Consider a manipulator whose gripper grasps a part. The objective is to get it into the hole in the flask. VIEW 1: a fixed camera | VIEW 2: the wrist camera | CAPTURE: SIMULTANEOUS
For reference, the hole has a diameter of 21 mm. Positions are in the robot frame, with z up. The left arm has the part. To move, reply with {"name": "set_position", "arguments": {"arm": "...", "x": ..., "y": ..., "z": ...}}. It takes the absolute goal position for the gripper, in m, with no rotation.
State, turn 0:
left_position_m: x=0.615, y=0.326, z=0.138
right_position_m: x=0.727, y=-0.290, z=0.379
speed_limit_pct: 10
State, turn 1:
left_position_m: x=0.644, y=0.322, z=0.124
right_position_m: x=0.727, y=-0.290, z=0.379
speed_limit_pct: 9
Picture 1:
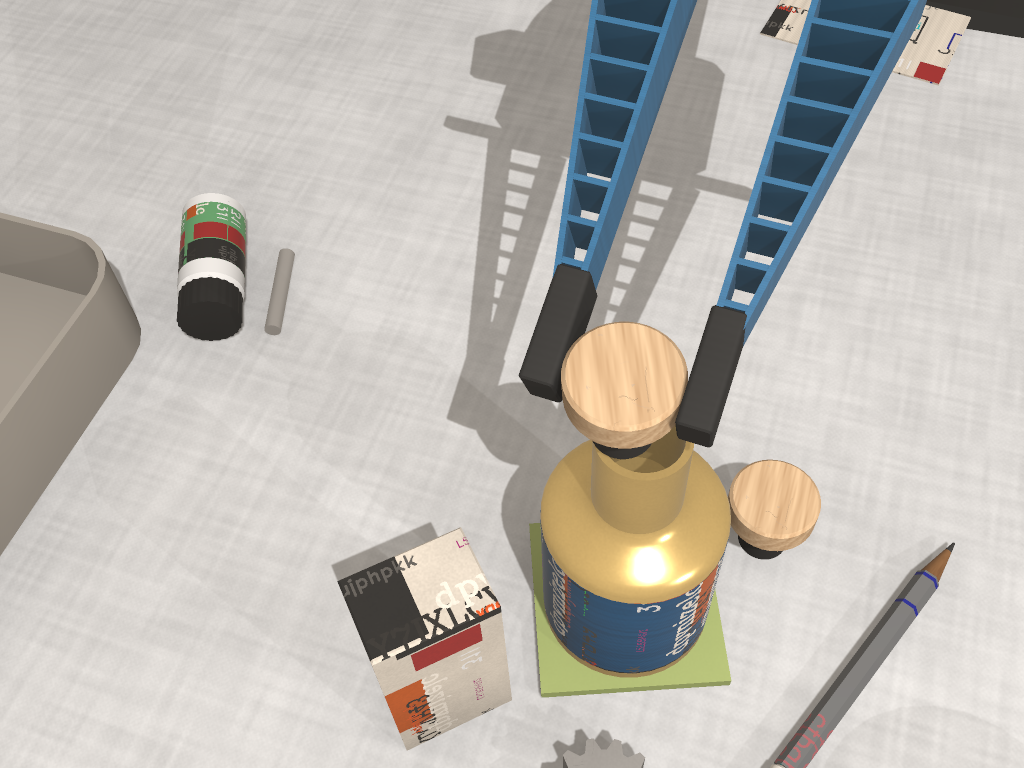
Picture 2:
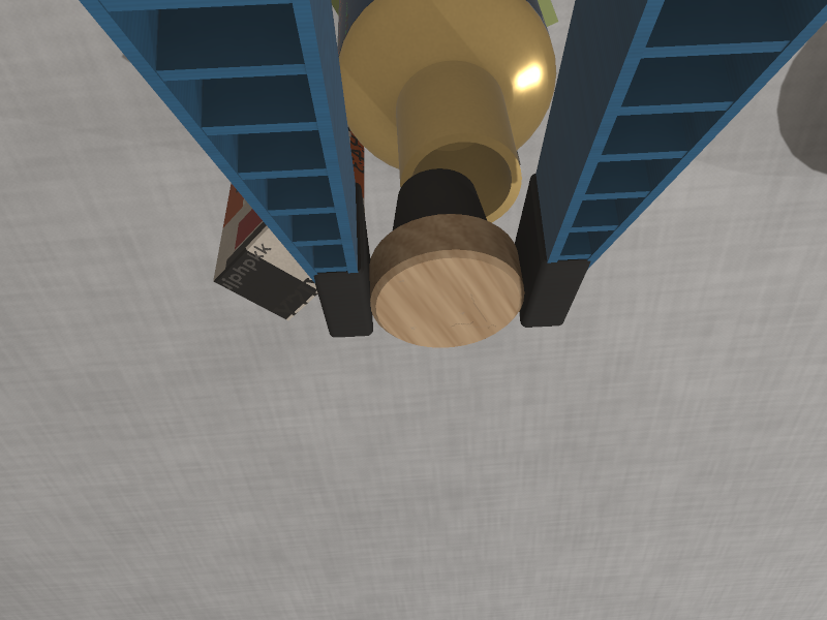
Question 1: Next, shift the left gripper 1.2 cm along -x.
{"name": "set_position", "arguments": {"arm": "left", "x": 0.632, "y": 0.322, "z": 0.124}}
